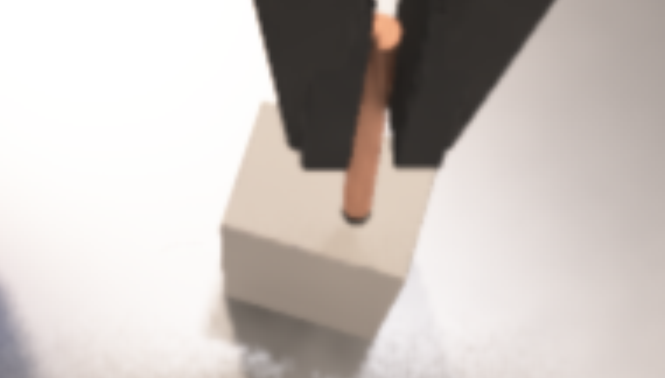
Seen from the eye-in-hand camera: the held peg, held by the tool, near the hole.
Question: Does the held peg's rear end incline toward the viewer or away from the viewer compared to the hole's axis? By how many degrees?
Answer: Toward, 1 deg
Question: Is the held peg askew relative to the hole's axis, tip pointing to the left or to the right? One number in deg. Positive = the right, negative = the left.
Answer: 3
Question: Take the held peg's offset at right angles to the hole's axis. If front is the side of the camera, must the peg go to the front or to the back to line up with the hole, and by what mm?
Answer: To the back, 2 mm.
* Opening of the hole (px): [356, 211]
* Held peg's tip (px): [357, 203]
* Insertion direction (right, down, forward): [0.04, 0.18, 0.98]
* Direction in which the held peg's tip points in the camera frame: [0.10, 0.18, 0.98]
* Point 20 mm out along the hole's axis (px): [372, 160]
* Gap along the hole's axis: 0.010 m
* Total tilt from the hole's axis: 3 deg
